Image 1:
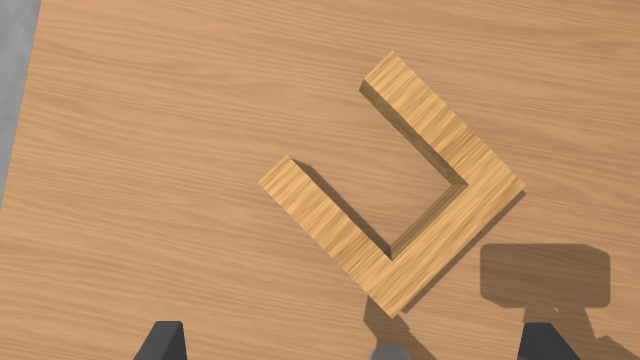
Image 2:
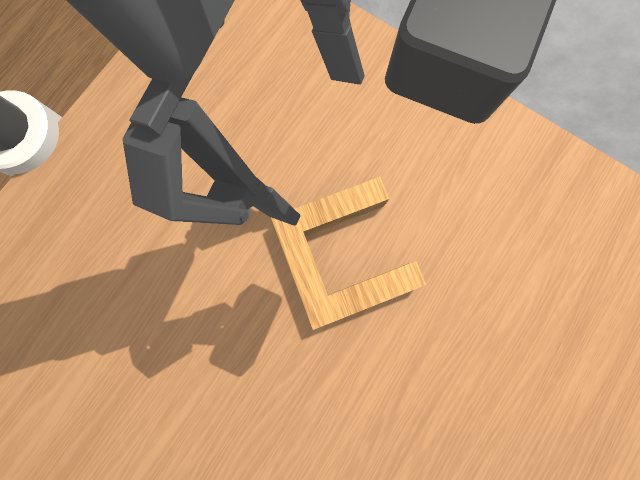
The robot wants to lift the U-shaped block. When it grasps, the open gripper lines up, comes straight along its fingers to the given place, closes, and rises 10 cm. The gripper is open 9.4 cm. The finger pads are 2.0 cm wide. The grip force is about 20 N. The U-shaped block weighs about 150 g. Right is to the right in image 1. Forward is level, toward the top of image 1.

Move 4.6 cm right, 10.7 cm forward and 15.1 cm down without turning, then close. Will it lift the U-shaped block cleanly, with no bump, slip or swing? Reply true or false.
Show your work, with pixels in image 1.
Open fingertips: (330, 96) and (470, 97)
Their height above the table: 1.2 cm
Way in: clear.
The fingers overlap it by 2.5 cm from their tips.
Width at the pads: 6.0 cm
Once gripped, the pads press on it head-on.
Weight: about 150 g
Center of mass: (398, 195)
The pads can hold that.
Answer: true

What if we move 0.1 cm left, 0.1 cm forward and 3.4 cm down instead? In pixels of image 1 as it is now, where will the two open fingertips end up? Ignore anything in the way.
(214, 310) and (467, 312)

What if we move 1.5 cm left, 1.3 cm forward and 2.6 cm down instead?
(168, 284) and (437, 285)

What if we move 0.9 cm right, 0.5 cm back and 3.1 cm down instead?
(238, 330) and (497, 331)
